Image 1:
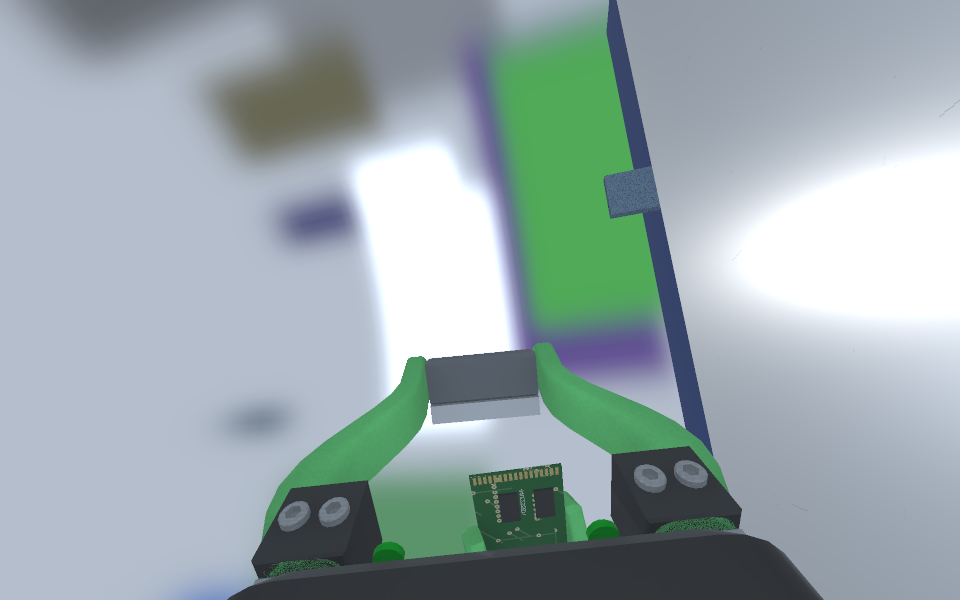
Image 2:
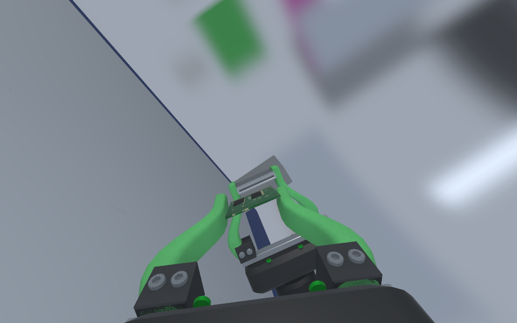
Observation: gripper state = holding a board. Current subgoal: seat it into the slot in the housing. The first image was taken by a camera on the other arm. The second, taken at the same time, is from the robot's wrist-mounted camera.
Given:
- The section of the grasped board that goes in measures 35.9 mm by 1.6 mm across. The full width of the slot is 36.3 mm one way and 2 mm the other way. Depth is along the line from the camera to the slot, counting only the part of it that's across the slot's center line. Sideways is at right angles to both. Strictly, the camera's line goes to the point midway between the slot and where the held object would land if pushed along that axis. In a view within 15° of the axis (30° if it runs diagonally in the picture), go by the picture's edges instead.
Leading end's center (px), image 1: (515, 470)
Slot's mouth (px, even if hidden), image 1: (486, 415)
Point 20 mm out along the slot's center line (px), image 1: (491, 464)
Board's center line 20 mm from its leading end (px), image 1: (519, 508)
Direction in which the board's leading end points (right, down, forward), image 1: [-0.14, -0.93, -0.33]
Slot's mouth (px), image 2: (256, 183)
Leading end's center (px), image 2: (251, 194)
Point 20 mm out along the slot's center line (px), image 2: (260, 189)
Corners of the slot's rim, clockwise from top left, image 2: (238, 190), (273, 175), (274, 176), (239, 192)
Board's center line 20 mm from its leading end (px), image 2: (251, 199)
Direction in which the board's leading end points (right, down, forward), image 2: [-0.04, 0.01, 1.00]
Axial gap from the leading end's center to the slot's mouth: 23.7 mm
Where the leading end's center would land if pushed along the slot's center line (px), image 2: (248, 187)
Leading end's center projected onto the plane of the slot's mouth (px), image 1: (509, 413)
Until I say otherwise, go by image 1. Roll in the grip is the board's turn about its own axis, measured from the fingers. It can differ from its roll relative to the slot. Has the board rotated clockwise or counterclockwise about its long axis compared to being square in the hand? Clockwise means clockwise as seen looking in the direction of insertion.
Counterclockwise
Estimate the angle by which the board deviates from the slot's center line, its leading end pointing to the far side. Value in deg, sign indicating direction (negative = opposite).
-9.9
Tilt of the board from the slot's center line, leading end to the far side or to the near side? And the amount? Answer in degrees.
9.9° to the near side
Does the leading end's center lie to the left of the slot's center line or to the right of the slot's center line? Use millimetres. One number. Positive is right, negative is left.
8.9
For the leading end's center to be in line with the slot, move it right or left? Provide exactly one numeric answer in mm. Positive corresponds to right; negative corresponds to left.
-8.9
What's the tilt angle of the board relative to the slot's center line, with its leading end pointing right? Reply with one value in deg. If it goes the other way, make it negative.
-1.8
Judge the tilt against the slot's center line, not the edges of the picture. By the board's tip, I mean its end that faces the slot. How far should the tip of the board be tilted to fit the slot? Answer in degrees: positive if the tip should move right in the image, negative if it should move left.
+1.8°
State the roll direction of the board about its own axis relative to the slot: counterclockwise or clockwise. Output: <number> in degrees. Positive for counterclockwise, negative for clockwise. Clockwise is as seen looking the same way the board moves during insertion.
-1.5
